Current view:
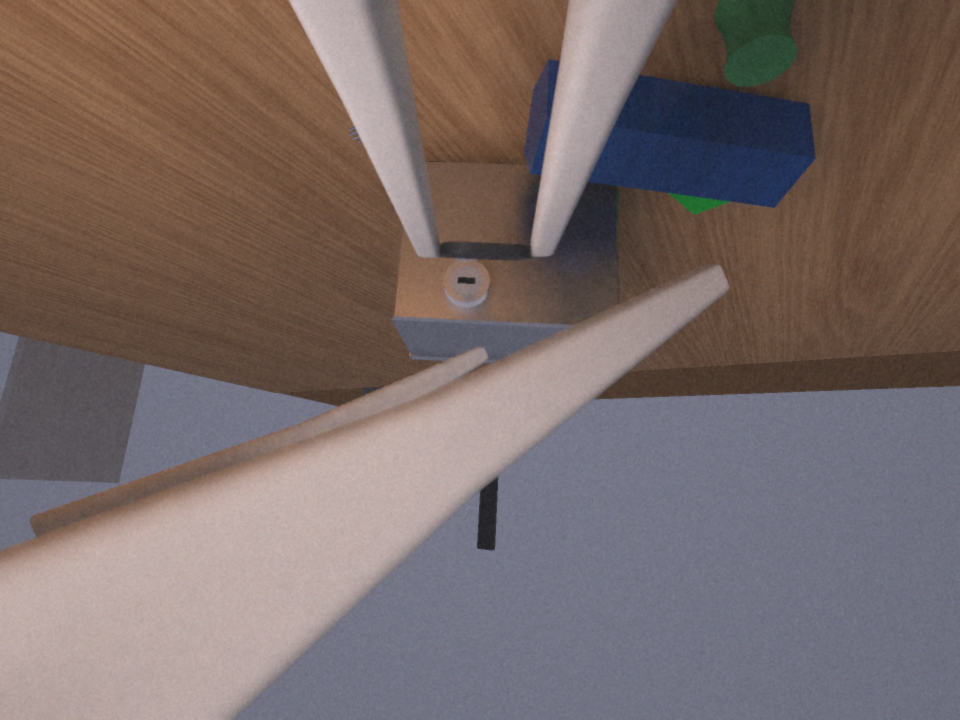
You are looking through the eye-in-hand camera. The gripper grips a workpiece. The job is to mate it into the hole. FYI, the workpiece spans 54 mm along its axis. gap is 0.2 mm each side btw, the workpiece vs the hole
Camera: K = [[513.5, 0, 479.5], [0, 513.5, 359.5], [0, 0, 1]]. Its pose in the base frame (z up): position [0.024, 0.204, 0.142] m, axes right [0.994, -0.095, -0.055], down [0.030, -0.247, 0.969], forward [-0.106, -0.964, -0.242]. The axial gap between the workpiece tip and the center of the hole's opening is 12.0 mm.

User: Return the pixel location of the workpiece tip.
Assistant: [460, 257]
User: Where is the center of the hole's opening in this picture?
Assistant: [466, 280]
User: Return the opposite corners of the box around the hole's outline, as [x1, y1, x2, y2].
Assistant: [457, 276, 475, 284]
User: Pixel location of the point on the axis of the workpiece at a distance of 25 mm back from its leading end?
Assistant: [472, 254]
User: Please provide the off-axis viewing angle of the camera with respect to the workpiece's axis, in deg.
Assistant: 9.3
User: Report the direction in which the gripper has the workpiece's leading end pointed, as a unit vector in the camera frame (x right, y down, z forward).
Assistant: [-0.19, -0.15, 0.97]
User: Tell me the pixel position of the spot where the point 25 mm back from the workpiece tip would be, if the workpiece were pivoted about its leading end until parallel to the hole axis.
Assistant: [456, 223]
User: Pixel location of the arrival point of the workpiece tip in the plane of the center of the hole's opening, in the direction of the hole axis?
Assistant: [461, 271]
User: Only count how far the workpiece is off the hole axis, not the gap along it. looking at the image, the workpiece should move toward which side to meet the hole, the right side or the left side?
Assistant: the right side
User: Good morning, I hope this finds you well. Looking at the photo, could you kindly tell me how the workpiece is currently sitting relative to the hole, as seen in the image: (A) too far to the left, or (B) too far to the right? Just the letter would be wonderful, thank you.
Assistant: A
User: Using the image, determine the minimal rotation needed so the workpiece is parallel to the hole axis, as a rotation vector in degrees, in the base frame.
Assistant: [-22, 2, 13]
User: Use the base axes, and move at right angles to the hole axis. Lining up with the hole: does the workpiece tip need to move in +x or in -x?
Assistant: +x
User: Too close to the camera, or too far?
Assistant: Too far.
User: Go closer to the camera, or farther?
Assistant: Closer.
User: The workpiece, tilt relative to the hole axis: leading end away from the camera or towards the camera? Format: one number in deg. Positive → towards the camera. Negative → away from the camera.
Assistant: -24.1
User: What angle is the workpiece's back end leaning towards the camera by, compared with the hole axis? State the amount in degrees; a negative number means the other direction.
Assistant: 24.1
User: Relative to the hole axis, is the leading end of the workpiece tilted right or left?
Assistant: left
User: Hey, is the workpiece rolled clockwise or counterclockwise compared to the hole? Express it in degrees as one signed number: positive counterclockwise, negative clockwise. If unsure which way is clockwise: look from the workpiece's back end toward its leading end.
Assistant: 3.4
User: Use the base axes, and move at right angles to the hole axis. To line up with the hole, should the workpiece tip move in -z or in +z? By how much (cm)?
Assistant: 0.37 cm +z
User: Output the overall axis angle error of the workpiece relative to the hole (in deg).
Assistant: 25.7
